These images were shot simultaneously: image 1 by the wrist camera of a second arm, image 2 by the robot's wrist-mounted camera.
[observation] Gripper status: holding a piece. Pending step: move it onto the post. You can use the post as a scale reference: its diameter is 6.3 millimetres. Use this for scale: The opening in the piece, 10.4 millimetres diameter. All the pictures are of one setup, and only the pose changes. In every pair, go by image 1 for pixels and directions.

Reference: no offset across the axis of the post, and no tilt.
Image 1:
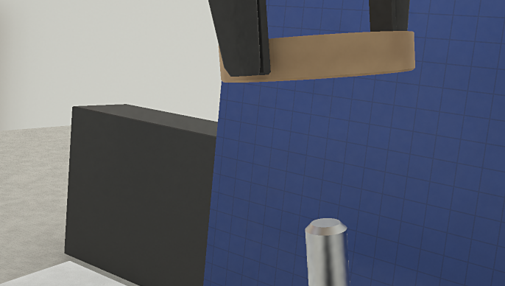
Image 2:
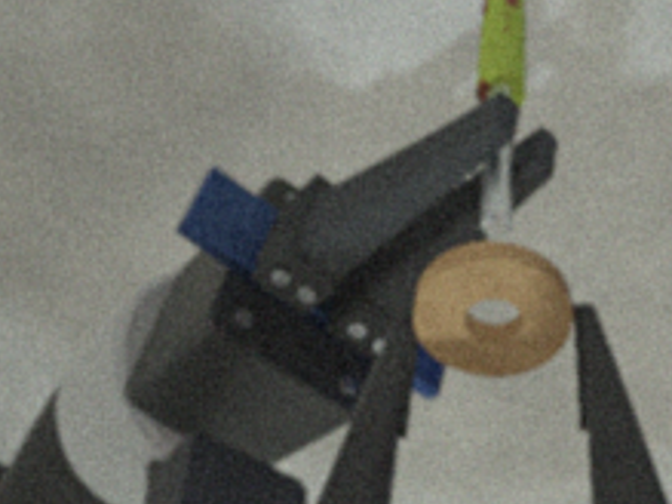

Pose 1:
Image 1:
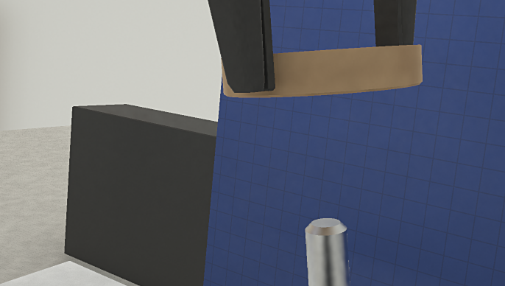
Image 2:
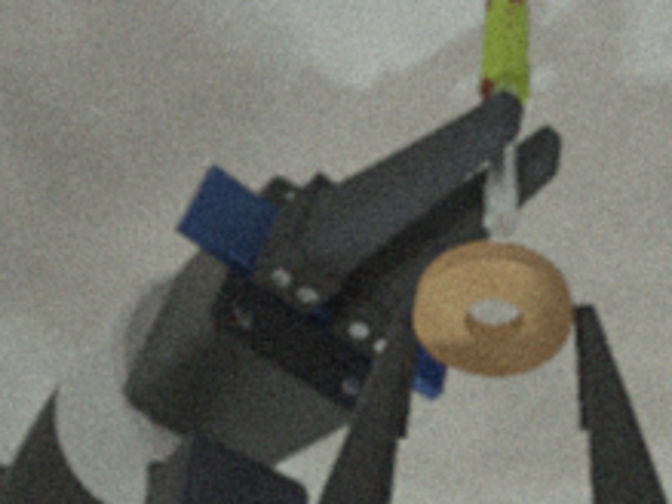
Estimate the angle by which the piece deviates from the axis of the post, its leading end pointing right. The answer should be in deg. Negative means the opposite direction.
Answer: 0
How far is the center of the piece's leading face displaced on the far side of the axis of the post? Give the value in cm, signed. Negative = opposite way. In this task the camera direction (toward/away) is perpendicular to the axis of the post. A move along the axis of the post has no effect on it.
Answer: -0.19
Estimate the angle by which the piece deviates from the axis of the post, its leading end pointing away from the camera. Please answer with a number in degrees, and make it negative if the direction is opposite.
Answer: 0
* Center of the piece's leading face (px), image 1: (321, 88)
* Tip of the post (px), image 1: (325, 222)
